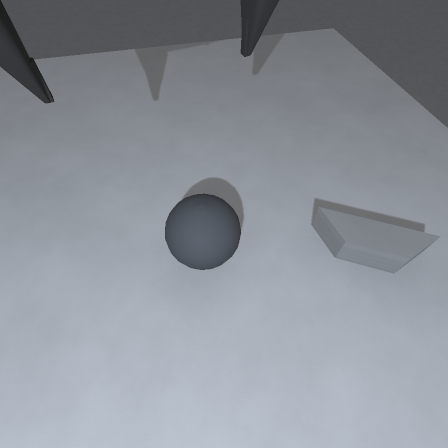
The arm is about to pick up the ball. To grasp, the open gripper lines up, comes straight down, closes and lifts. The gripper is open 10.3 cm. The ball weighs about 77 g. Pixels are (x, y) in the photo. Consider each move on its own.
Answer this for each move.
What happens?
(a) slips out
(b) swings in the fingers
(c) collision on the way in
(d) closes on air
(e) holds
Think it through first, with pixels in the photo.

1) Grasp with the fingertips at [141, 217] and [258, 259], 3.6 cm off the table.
Way in: clear.
The fingers overlap it by 2.6 cm from their tips.
Width at the pads: 5.9 cm
Once gripped, the pads press on it about 15° from head-on.
Weight: about 77 g
Center of mass: [203, 231], 1.0 cm horizontally from the middle of where it's gripped
The pads can hold that.
Answer: e

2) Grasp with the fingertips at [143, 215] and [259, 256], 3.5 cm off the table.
Way in: clear.
The fingers overlap it by 2.7 cm from their tips.
Width at the pads: 6.0 cm
Once gripped, the pads press on it about 15° from head-on.
Weight: about 77 g
Center of mass: [203, 231], 0.7 cm horizontally from the middle of where it's gripped
The pads can hold that.
Answer: e
